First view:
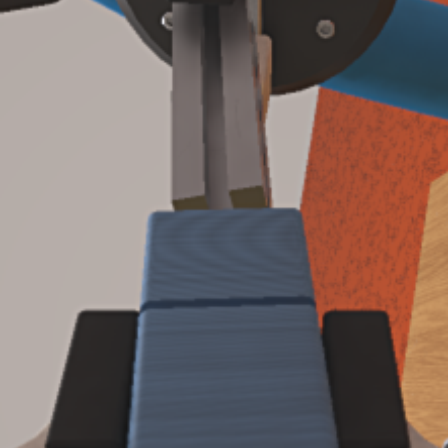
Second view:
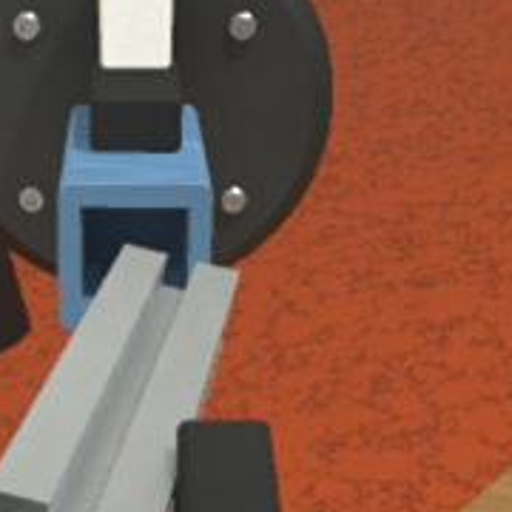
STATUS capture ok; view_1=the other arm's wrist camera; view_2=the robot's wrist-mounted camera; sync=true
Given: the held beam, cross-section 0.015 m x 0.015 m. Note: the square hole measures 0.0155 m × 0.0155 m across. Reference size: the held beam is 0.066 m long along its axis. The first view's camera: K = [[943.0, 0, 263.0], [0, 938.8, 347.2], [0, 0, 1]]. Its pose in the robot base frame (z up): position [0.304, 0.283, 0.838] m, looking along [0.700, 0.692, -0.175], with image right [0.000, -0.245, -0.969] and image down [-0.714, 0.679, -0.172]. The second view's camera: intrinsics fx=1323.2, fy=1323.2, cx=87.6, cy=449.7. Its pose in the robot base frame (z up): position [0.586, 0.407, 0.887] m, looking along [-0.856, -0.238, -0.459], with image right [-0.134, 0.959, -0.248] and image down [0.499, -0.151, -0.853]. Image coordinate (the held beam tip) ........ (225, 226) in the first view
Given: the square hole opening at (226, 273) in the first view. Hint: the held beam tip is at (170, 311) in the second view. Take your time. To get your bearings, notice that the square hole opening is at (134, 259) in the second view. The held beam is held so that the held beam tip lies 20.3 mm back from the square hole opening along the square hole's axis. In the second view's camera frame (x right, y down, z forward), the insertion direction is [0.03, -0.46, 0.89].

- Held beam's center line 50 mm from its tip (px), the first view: (217, 59)
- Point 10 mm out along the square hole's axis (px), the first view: (225, 236)
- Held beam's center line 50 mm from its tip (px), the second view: (94, 492)
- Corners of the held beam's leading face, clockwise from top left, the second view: (125, 244), (239, 271), (214, 376), (104, 349)
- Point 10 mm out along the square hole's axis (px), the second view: (134, 283)
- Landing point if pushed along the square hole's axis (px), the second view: (166, 260)
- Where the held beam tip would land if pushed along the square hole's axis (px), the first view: (228, 298)
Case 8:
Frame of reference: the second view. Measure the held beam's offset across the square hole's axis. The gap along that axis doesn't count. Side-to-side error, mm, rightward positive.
4.6 mm
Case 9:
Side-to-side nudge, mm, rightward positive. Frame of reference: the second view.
-4.6 mm
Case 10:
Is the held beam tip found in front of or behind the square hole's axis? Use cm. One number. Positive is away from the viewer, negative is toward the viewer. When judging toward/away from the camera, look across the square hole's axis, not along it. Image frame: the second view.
0.04
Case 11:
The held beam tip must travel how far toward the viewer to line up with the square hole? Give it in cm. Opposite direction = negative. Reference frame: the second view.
0.04
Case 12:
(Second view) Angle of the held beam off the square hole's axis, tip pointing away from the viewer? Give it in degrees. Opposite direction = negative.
1
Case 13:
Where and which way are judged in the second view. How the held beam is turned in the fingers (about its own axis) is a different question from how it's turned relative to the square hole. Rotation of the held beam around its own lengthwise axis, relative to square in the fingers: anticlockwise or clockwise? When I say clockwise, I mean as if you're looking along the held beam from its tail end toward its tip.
Clockwise
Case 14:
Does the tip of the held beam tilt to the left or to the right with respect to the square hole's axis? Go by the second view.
Right
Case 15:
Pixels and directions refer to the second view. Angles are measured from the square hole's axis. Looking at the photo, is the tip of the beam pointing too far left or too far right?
It's pointing too far right.
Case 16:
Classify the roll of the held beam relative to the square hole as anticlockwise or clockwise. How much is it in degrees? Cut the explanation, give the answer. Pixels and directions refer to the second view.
Clockwise, 10 degrees
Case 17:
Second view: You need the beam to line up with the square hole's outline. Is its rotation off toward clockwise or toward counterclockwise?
It's off toward clockwise.
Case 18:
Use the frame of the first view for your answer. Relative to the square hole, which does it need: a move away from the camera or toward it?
toward
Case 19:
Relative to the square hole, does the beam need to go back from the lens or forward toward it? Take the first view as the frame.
Forward toward the lens, 4.6 mm.
